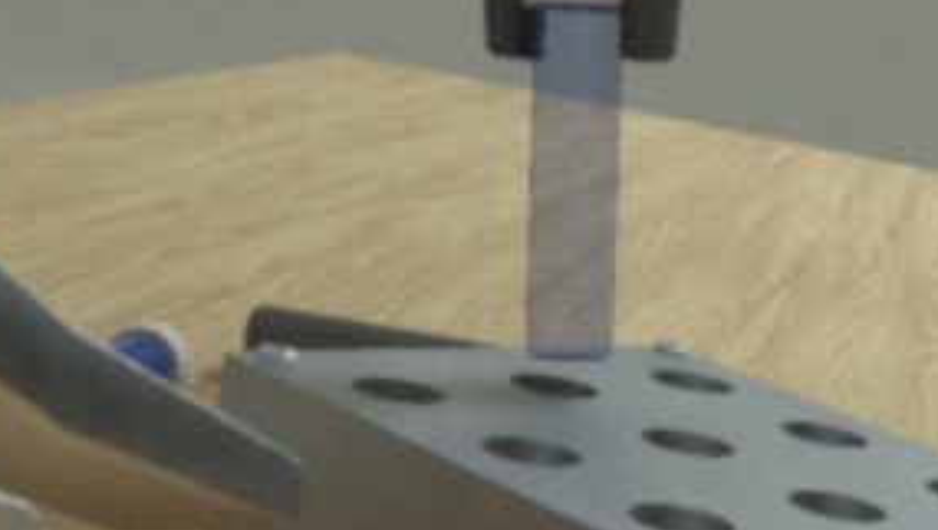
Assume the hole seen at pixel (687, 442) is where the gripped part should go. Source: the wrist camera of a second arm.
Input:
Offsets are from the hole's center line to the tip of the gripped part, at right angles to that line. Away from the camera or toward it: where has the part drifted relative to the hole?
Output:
Away from it

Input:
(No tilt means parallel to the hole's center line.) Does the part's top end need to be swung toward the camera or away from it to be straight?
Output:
The top end needs to be swung toward the camera.

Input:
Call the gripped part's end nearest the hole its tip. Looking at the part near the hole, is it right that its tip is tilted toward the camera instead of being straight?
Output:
Yes

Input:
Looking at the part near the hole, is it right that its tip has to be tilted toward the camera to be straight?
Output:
No

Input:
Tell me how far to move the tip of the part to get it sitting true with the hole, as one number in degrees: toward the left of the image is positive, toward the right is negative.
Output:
8°

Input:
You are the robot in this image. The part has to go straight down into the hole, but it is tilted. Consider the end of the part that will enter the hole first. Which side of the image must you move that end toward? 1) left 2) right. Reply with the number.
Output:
1

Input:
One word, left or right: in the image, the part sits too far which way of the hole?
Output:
left
